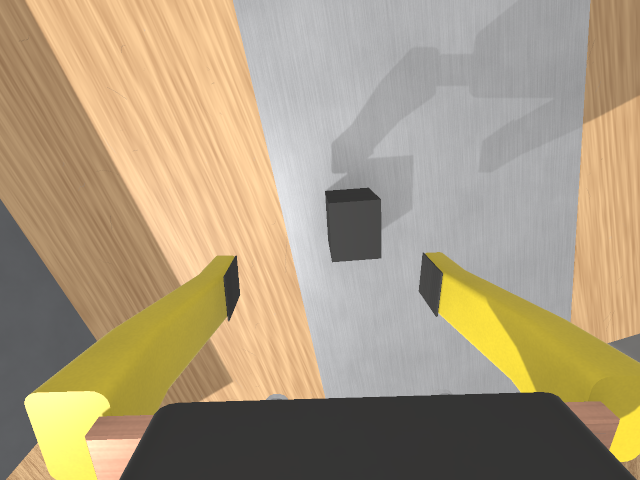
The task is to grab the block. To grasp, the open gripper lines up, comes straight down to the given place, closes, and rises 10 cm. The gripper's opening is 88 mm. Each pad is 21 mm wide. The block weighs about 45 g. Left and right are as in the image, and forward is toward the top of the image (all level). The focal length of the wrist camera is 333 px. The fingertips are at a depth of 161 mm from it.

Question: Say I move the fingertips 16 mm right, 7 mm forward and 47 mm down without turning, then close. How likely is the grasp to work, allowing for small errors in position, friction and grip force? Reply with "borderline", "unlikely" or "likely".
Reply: borderline
